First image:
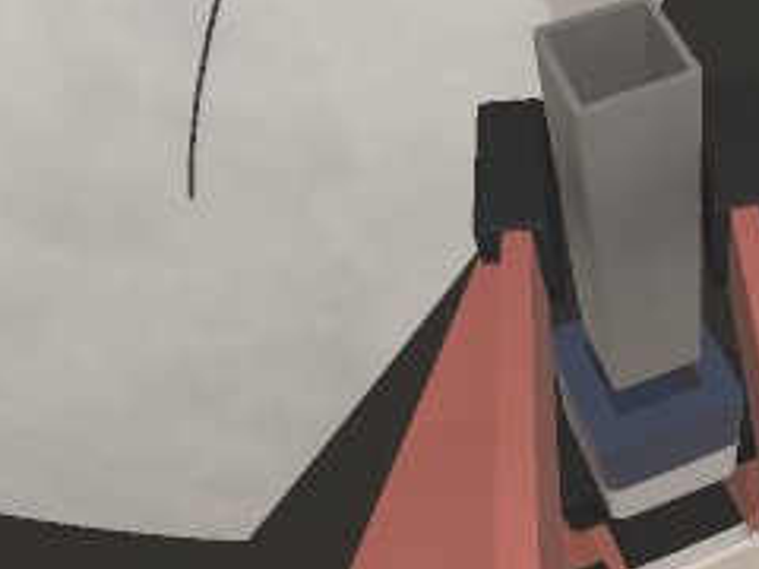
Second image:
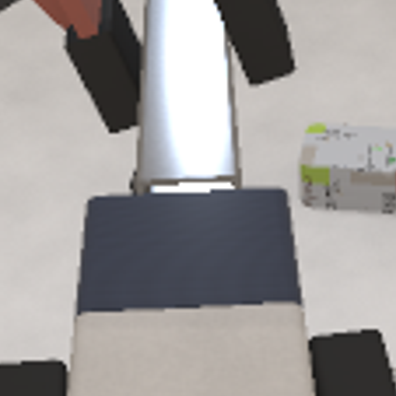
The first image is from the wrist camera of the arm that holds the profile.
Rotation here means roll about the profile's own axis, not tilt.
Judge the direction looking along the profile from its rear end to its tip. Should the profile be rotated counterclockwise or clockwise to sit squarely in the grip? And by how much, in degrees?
clockwise, 18 degrees
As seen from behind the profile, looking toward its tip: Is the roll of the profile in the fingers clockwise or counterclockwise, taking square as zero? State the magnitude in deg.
counterclockwise, 18 degrees
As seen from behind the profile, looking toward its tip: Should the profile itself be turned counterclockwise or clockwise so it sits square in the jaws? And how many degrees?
clockwise, 18 degrees
